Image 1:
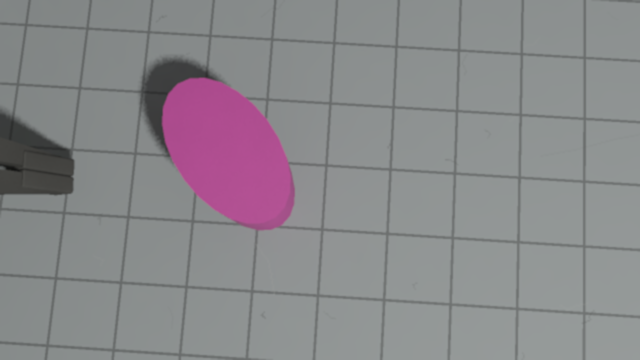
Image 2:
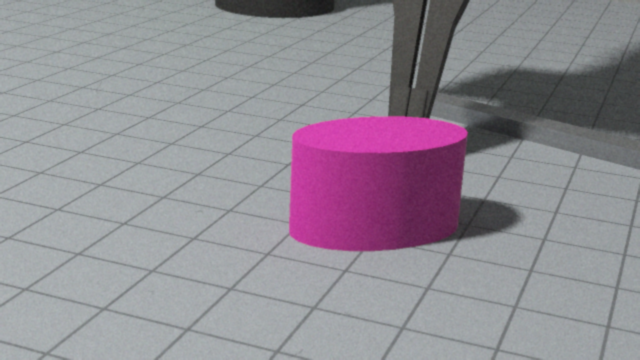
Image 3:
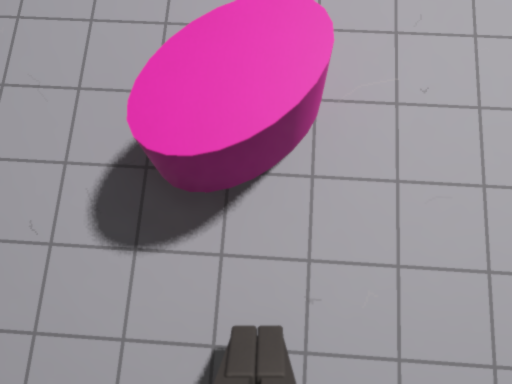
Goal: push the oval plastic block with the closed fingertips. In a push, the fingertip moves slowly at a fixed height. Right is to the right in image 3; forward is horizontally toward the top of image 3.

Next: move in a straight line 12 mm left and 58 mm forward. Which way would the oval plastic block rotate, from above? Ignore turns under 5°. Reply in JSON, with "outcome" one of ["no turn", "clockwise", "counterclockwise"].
{"outcome": "clockwise"}

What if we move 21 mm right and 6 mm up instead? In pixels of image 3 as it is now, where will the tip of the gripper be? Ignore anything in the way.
[332, 344]

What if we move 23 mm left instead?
[177, 343]
